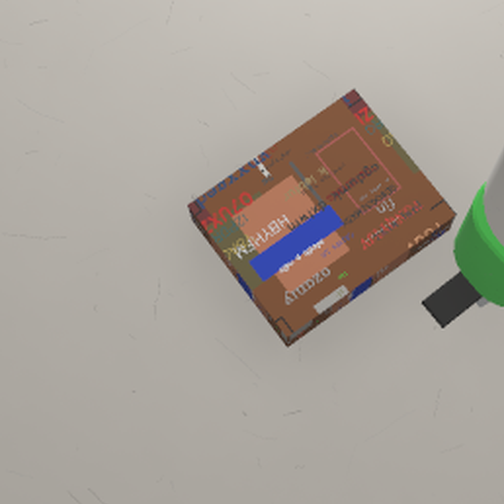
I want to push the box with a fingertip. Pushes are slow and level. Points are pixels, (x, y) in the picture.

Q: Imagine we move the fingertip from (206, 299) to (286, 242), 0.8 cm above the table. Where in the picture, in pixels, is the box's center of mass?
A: (320, 217)

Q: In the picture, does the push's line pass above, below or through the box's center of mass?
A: Through it

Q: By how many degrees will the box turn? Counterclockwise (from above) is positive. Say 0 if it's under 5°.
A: 0
